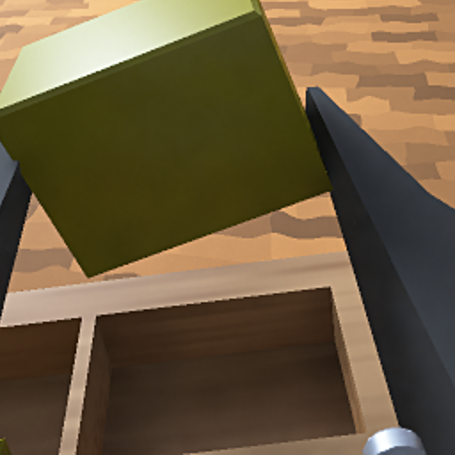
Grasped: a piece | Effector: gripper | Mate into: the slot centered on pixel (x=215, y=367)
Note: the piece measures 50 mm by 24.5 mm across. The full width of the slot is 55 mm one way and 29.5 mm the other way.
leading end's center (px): [206, 191]
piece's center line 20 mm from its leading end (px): [169, 117]
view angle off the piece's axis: 50°
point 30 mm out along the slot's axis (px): [195, 264]
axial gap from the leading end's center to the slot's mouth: 34.4 mm
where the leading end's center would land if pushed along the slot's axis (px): [226, 305]
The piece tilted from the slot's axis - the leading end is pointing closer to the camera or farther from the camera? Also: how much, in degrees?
4° closer
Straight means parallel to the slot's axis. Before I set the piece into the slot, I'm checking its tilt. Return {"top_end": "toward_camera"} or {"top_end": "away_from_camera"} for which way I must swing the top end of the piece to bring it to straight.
{"top_end": "toward_camera"}
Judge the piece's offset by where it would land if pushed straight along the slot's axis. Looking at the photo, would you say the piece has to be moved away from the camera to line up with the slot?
No
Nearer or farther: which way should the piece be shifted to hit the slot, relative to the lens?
Nearer
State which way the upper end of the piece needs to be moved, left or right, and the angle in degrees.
Right, 14 degrees
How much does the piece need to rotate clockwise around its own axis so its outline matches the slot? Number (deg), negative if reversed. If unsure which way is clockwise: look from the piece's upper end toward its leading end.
2
